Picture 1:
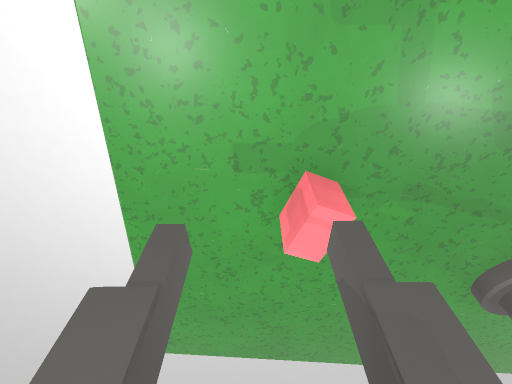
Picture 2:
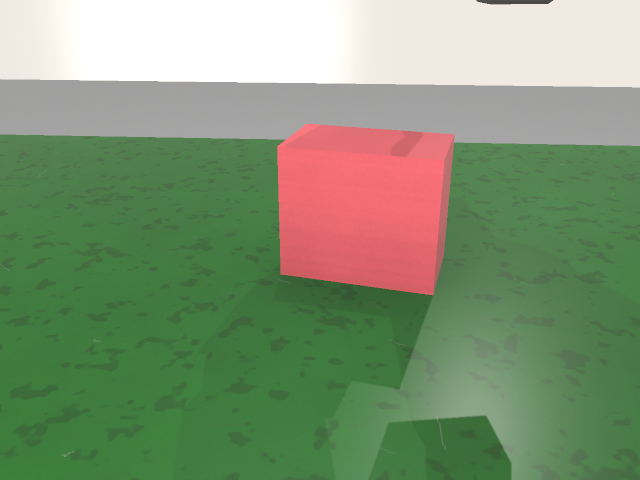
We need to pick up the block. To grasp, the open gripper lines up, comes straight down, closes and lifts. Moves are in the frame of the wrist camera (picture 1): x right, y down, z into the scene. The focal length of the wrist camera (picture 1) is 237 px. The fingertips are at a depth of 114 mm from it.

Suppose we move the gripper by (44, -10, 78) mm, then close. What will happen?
It's held firmly, and lifts cleanly.
